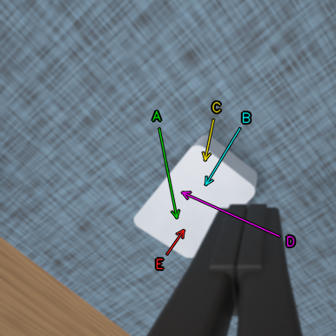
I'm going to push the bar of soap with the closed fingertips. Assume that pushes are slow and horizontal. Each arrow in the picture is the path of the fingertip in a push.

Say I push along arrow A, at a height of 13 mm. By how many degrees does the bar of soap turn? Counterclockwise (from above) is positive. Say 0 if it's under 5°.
23
